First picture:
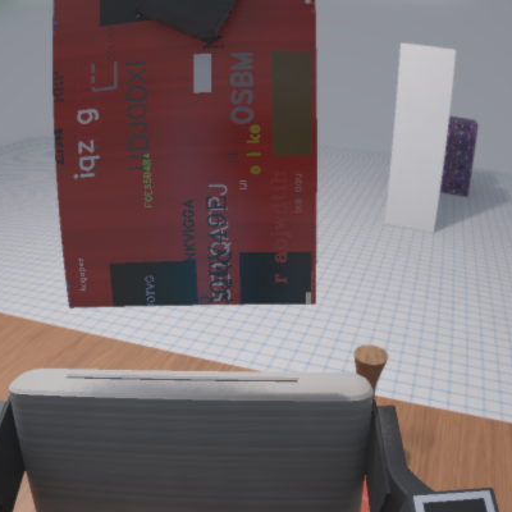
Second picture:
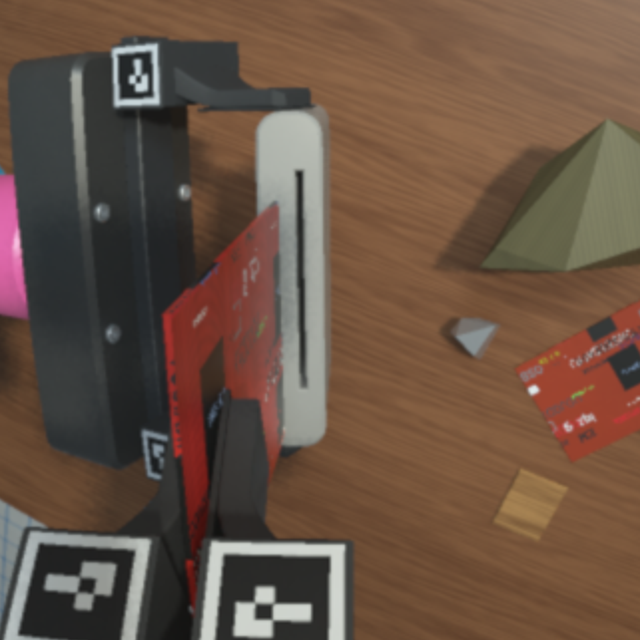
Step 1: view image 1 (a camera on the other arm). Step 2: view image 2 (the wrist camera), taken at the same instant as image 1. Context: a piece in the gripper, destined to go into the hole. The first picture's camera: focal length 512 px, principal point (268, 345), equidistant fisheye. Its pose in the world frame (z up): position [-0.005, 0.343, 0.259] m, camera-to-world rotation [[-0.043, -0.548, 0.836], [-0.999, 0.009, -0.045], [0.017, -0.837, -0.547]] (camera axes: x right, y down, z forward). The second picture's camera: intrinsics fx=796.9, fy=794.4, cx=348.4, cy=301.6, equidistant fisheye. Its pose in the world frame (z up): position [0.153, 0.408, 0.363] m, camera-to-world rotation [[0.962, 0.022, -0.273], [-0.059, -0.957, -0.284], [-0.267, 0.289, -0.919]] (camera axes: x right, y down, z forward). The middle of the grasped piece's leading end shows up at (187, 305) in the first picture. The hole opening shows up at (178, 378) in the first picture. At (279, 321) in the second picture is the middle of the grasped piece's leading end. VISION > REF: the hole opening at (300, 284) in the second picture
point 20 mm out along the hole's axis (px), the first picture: (174, 292)
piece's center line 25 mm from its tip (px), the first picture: (181, 186)
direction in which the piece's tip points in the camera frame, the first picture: [0.01, 0.94, 0.35]
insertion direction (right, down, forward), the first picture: [-0.01, 0.95, 0.31]
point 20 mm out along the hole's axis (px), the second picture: (295, 308)
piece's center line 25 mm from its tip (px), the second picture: (261, 359)
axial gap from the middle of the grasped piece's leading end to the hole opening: 18.1 mm
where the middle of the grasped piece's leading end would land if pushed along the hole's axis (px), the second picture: (286, 298)
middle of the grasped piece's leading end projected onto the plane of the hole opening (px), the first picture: (191, 384)
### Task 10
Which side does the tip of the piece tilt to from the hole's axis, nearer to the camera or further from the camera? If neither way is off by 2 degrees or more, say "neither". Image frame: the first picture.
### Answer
further
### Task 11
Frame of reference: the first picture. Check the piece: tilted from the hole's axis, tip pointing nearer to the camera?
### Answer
no
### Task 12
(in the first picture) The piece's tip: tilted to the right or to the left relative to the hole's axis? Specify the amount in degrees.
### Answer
1 degree right
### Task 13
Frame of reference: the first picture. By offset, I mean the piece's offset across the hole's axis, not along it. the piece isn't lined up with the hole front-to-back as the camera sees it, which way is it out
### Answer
forward, toward the camera
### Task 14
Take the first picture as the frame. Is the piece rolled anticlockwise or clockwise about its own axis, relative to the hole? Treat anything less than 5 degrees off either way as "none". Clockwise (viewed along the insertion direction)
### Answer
none
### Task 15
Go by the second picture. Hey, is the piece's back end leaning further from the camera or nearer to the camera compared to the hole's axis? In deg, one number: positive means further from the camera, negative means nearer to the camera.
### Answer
0
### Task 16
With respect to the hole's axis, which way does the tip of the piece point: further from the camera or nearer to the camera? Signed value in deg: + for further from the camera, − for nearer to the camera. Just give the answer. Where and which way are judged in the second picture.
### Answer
0
